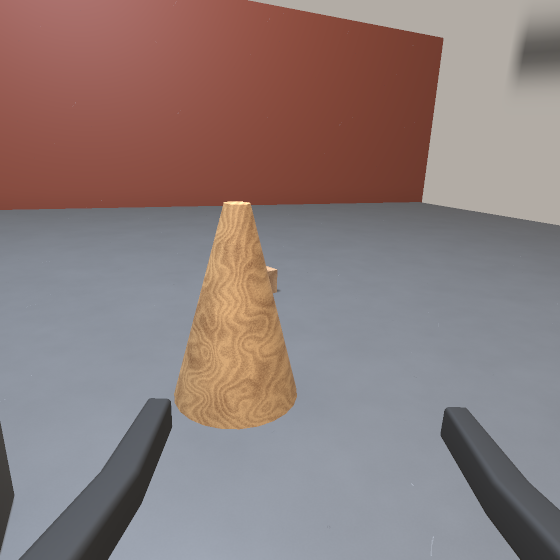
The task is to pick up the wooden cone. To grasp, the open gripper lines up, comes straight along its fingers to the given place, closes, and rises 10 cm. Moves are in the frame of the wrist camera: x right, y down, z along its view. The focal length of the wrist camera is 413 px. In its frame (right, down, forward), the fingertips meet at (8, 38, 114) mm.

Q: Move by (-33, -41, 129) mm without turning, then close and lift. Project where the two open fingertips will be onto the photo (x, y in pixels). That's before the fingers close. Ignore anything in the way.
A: (173, 273) and (300, 277)

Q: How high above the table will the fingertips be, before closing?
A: 80 mm

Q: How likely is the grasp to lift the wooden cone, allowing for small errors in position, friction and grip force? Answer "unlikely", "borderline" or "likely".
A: likely
